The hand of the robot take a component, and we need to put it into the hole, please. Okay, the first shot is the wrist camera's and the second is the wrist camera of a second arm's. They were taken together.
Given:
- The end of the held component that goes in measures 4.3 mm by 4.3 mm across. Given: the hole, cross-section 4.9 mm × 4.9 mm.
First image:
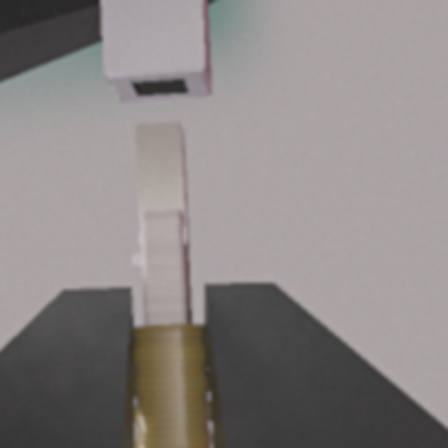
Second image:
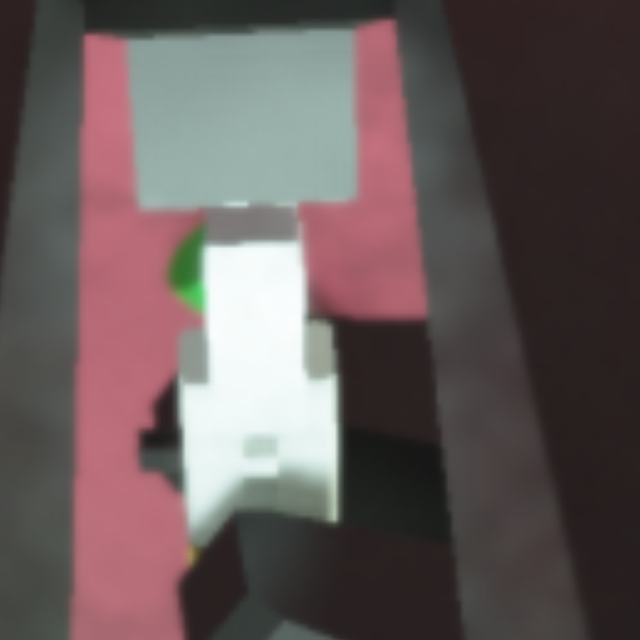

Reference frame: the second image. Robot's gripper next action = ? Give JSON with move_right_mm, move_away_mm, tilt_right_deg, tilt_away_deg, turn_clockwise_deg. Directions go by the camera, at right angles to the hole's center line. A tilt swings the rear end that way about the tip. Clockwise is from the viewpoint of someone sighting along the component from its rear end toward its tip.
{"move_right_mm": -0.1, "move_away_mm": 0.2, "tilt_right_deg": 0, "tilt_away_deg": 0, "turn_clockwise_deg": 0}
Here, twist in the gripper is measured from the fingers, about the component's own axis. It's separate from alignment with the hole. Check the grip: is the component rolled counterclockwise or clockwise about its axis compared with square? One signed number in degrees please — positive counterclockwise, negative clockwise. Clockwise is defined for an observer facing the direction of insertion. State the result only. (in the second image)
+6
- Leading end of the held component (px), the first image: [160, 128]
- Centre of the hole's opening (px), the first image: [160, 87]
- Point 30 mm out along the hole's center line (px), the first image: [173, 401]
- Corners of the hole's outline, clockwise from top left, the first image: [131, 82], [183, 78], [188, 92], [138, 96]
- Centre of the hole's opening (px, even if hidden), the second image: [245, 142]
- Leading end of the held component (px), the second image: [251, 214]
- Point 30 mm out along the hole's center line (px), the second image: [266, 611]
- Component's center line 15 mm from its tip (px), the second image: [260, 454]
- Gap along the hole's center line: 4.0 mm
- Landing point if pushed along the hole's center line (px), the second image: [248, 144]
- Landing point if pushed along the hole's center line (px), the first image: [158, 87]
